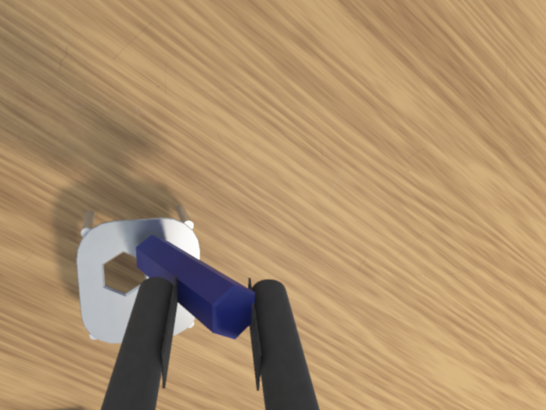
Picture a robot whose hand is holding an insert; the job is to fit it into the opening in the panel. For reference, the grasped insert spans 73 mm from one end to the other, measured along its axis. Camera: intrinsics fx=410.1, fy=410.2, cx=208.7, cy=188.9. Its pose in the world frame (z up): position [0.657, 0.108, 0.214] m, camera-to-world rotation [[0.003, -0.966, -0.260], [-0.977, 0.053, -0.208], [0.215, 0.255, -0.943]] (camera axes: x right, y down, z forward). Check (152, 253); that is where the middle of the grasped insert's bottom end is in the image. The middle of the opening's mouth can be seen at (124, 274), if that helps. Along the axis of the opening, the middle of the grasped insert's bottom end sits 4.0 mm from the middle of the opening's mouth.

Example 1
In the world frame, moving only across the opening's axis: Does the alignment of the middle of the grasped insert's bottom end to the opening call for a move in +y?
yes

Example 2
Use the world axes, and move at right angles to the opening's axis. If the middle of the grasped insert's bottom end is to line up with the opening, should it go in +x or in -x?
-x

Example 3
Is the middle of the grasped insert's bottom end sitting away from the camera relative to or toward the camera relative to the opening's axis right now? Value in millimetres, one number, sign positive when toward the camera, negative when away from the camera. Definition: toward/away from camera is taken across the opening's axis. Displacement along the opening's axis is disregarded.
10.3

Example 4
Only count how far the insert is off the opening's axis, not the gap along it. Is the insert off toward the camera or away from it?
toward

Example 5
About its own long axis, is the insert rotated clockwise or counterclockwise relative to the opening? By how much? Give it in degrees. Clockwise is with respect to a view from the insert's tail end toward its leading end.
0.0 deg

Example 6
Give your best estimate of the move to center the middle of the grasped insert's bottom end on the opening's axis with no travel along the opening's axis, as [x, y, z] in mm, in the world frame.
[-11.3, 13.3, 0.0]
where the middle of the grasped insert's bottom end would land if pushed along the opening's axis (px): (151, 250)

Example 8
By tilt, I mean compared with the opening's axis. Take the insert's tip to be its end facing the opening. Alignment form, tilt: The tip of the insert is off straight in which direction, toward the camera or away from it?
The tip is off straight by 5.0° away from the camera.

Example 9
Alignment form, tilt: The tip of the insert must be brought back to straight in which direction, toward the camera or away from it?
The tip must be brought back 5.0° toward the camera.
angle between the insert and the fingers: 32.1 deg

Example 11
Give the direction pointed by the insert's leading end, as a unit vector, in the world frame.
[-0.10, 0.29, -0.95]
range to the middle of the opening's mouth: 20.6 cm
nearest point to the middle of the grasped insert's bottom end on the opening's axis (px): (124, 278)
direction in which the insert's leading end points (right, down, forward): [-0.49, -0.13, 0.86]
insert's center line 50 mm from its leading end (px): (202, 289)
